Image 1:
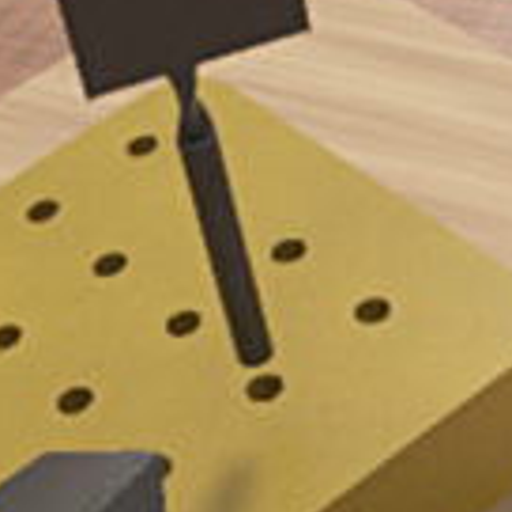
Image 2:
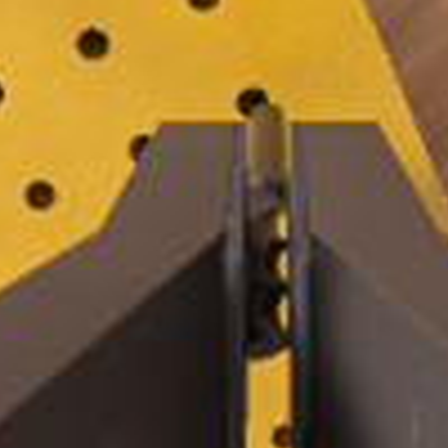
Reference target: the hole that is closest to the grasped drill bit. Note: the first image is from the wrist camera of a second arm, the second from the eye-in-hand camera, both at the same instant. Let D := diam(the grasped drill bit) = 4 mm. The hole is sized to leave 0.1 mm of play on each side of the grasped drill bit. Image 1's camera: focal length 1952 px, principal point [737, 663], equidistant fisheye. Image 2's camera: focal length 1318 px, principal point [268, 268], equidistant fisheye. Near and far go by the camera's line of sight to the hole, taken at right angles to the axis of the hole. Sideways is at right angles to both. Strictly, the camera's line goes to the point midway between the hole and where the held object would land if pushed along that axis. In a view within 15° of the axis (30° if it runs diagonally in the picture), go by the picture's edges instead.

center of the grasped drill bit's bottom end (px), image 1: [256, 356]
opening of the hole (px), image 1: [264, 387]
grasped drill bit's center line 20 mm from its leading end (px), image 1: [216, 210]
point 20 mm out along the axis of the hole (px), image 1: [226, 248]
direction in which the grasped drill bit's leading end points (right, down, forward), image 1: [0.02, 0.58, 0.81]
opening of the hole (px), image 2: [252, 103]
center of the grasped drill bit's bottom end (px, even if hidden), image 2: [268, 117]
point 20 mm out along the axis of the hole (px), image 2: [250, 147]
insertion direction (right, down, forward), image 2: [0.00, -0.37, 0.93]
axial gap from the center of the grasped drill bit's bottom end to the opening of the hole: 7 mm
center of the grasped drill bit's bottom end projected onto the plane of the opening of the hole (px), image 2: [268, 104]
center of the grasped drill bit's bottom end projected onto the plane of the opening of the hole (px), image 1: [268, 400]
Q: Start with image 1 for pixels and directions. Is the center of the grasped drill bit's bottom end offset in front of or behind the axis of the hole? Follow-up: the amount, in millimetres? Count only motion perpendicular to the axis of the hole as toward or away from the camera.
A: 2 mm in front
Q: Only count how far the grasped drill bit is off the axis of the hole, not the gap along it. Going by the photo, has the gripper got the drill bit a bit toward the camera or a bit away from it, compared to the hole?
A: A bit toward the camera, 2 mm.
